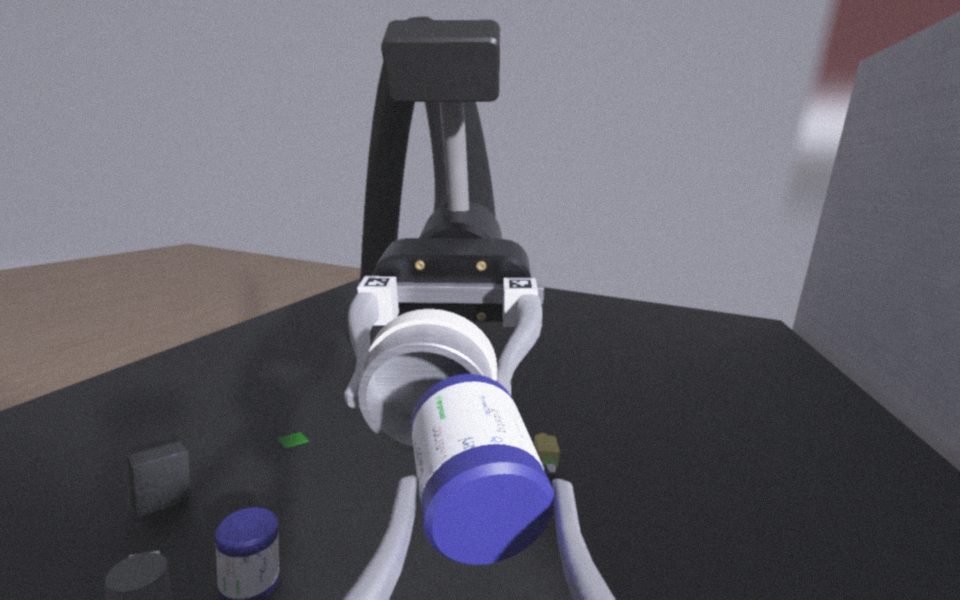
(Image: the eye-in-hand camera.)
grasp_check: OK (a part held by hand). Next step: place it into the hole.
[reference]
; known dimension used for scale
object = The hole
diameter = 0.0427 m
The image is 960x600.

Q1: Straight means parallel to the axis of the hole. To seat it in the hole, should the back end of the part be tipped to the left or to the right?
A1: left
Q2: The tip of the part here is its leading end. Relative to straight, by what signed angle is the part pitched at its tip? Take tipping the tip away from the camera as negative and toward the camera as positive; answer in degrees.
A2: -3°
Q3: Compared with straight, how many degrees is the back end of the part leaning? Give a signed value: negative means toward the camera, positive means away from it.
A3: -3°
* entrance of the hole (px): [424, 402]
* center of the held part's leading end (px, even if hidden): [462, 415]
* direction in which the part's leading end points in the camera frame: [-0.20, -0.40, 0.89]
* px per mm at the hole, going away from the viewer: 2.2
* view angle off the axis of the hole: 37 deg
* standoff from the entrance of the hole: 5 mm
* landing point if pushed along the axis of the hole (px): [463, 407]
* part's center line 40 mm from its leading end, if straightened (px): [453, 502]
